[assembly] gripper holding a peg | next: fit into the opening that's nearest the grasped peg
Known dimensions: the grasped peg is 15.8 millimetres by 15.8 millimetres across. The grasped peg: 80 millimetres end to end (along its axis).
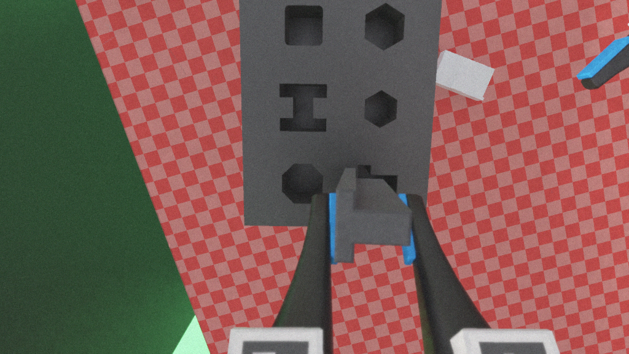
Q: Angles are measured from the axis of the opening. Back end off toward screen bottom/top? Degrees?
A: Toward screen top, 6°
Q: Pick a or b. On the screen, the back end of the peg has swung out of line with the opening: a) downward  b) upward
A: b
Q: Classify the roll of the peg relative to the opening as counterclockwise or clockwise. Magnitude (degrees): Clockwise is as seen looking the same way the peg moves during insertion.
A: 0°
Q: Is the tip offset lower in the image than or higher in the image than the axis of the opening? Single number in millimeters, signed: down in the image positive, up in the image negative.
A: 0.0
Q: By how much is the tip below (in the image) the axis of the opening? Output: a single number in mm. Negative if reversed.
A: 0.0
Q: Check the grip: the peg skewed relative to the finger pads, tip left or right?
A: Right
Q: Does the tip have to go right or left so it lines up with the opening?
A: Right
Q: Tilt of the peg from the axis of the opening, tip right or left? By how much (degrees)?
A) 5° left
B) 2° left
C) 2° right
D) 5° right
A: D
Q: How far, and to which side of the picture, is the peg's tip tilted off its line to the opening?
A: 5° to the right
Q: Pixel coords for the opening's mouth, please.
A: (377, 185)
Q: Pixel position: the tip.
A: (363, 187)
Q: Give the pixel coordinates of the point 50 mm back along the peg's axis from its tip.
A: (367, 205)
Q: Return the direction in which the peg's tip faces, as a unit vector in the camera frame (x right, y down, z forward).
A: [0.10, -0.08, 0.99]
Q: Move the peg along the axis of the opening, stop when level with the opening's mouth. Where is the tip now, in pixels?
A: (362, 185)
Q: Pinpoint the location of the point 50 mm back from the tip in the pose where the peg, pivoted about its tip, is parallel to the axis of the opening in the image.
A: (384, 224)
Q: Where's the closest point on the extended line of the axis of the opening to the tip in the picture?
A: (378, 187)
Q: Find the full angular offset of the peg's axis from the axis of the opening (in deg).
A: 8°
